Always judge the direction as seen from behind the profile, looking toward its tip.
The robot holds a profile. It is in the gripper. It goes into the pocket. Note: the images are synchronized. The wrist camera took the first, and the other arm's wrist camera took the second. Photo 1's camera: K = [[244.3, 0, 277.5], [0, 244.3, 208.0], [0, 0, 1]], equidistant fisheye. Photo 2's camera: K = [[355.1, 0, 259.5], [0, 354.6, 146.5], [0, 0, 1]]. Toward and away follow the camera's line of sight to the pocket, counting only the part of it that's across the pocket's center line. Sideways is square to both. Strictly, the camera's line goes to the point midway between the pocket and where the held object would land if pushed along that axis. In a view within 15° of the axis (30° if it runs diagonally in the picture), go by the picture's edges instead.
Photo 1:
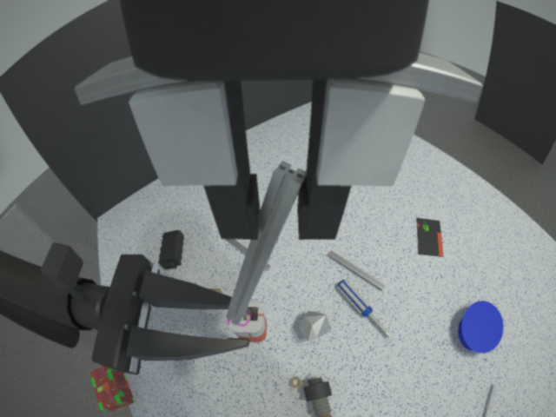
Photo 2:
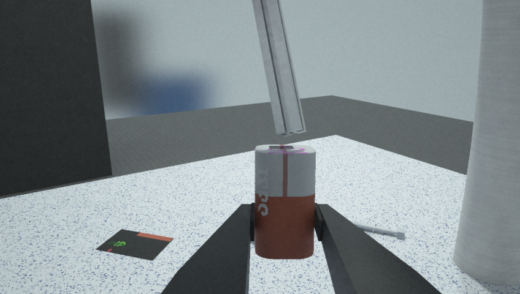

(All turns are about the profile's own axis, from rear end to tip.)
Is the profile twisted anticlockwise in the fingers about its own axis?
no
